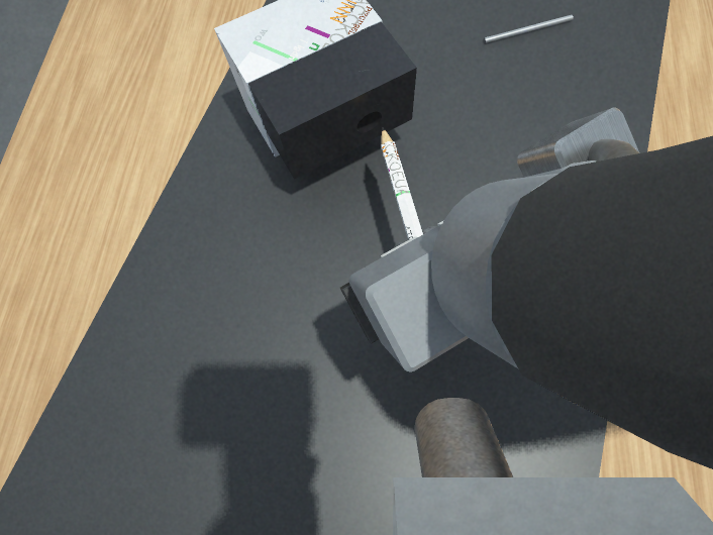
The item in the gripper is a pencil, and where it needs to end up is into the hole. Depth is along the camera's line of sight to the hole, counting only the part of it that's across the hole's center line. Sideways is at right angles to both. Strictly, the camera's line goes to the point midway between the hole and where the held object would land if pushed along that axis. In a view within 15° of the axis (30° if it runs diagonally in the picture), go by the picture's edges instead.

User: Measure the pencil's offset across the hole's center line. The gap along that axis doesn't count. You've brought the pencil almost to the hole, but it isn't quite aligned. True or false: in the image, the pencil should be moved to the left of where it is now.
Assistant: True
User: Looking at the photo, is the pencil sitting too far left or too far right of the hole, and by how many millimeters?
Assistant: Too far right, 4.4 mm
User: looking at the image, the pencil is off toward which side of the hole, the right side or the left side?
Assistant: the right side
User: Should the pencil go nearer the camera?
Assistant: No
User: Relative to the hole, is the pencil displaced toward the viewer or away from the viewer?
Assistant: Toward the viewer
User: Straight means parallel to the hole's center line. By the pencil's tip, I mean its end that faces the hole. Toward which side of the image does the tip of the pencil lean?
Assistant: Right
